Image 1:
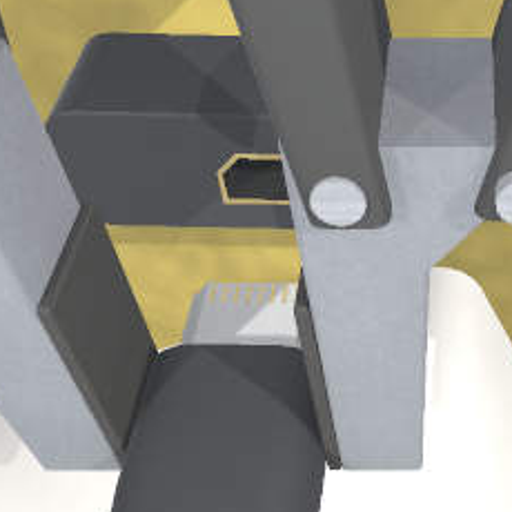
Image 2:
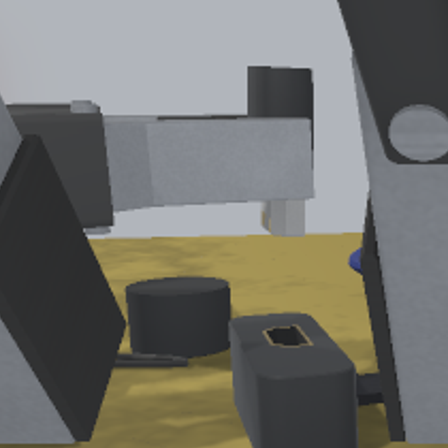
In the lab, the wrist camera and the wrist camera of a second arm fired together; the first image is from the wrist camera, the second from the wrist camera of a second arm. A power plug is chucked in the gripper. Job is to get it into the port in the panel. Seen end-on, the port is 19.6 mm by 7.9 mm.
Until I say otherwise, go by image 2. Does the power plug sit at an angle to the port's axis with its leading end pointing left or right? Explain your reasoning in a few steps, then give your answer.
Leading end at [281, 230]
30 mm back along its center line: [280, 100]
If it were straight, that would be at [274, 100]
The difference has a component of 5.5 px right
At about 4.47 px/mm, that's 5.5 / 4.47 = 1.2 mm
Its back end leans asin(1.2 / 30) = 2° that way, so its leading end points left
So: Left
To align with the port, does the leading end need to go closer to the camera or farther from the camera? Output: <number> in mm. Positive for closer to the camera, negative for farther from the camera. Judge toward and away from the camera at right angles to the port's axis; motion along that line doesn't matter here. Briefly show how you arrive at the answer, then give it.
Image 2: leading end at [281, 230], port at [286, 336]
Image 1: leading end at [262, 299], port at [286, 180]
Let g be the gap along the axis, d the offset away from image 2's camera, and s the offset to the right in image 2
s ≈ 0.2 mm
In image 2 it looks 25.1 mm out along the axis: 0.97 g + 0.23 d = 25.1
In image 1 it looks 0.1 mm across the axis (right is positive): 0.99 d + 0.14 s = 0.1
Solving: g = 25.9 mm, d = 0.1 mm
So: 0.1
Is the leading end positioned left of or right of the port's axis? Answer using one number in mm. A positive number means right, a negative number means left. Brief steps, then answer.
Leading end at [281, 230], port at [286, 336]
Gap along the axis ≈ 25.8 mm
Pushed straight in, it lands at [287, 336]
Its miss has a component of 1.0 px right
Scale that way ≈ 4.19 px/mm
Offset = 1.0 / 4.19 = 0.2 mm
So: 0.2
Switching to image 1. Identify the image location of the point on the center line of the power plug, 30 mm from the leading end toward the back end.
[221, 487]
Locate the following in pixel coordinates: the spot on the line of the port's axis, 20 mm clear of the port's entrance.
[268, 268]
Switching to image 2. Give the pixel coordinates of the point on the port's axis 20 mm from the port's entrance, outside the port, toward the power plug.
[281, 255]
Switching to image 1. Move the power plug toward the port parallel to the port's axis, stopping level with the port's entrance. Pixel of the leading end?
[286, 181]
